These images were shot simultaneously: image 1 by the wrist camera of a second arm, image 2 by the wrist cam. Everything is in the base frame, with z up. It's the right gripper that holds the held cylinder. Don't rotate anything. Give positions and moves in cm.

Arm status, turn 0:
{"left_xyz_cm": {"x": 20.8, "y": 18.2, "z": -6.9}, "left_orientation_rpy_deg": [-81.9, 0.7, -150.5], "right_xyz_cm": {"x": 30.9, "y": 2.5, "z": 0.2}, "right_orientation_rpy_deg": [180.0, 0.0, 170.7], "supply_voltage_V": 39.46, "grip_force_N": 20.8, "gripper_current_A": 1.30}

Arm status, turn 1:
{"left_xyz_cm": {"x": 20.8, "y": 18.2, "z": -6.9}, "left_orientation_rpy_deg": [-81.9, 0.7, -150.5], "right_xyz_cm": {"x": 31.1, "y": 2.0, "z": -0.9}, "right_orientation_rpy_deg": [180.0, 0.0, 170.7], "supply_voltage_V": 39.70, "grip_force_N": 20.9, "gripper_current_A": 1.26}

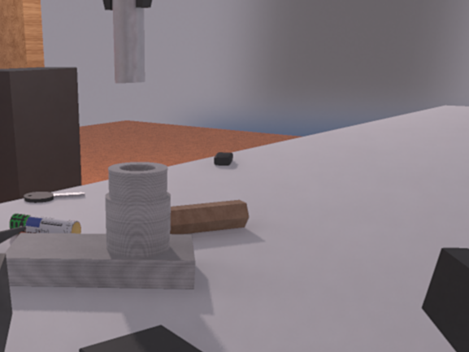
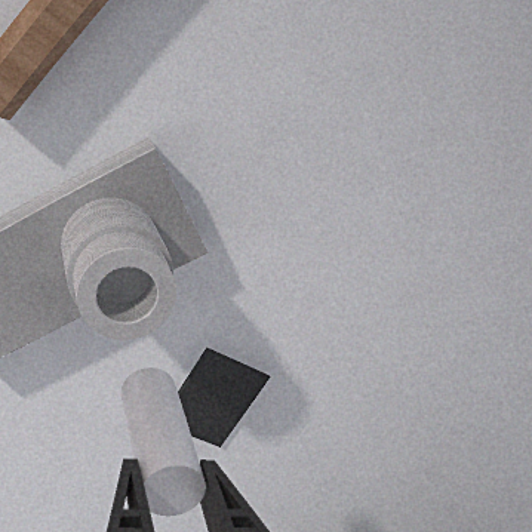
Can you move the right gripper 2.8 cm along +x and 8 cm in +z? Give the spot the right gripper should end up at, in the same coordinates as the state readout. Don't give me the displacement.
{"x": 33.9, "y": 2.0, "z": 7.1}

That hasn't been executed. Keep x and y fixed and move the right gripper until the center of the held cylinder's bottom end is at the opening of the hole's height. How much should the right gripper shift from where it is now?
{"x": 0.0, "y": 0.0, "z": -4.3}
